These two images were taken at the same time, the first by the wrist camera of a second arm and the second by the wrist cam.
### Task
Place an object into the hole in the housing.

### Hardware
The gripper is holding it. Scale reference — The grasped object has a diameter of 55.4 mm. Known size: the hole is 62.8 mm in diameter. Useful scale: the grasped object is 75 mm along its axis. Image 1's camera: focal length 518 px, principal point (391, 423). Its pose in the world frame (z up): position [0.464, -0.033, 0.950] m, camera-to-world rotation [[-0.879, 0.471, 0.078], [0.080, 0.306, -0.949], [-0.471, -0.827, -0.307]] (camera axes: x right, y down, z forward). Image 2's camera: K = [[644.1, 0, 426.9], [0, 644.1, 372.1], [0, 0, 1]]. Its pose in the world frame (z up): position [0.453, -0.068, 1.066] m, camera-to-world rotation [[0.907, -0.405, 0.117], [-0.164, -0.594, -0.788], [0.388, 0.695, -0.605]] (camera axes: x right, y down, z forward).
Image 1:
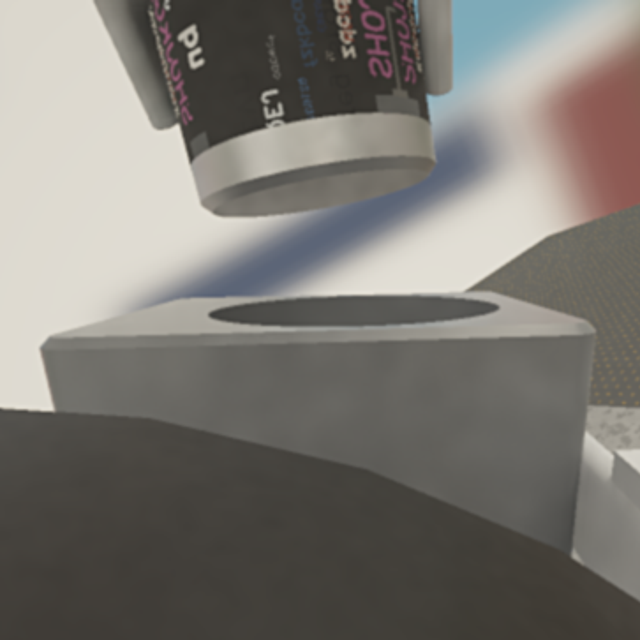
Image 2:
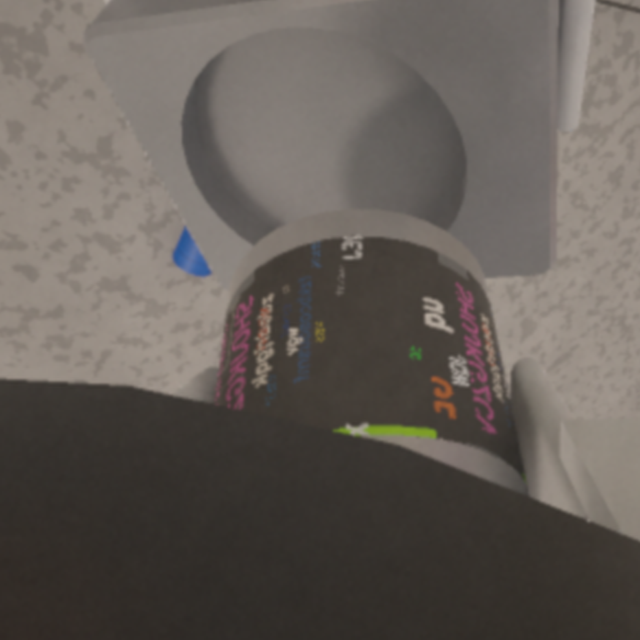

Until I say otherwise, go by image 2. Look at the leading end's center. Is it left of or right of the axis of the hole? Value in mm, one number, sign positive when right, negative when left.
13.5

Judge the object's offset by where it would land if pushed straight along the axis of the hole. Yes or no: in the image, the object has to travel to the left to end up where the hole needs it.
Yes

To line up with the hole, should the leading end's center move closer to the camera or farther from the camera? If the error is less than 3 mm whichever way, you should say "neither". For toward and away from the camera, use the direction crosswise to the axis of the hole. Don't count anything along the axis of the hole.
Closer

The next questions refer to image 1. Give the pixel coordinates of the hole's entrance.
(356, 307)

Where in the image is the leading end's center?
(321, 196)

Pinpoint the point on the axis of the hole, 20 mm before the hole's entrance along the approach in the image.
(352, 210)

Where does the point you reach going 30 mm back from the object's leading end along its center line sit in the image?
(292, 51)

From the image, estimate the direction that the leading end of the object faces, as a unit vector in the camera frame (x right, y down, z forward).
[0.17, 0.94, 0.30]

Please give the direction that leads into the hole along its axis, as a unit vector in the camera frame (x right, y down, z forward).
[0.02, 0.95, 0.32]

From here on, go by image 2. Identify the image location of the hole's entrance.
(326, 172)

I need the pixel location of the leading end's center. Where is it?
(361, 304)

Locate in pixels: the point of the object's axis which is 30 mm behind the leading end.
(365, 419)

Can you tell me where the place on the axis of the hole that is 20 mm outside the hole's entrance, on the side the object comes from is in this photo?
(310, 232)

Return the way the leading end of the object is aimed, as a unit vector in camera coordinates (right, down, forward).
[-0.09, -0.80, 0.60]

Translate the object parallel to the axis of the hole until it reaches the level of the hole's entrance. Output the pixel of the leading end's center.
(374, 230)

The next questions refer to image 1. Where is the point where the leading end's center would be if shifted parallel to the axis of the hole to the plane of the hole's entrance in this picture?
(327, 300)

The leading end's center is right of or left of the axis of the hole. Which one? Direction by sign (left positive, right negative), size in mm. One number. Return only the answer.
6.6

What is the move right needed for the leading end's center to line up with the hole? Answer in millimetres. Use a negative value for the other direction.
6.6

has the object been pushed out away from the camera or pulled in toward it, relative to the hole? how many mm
pushed out away from the camera, 17.5 mm
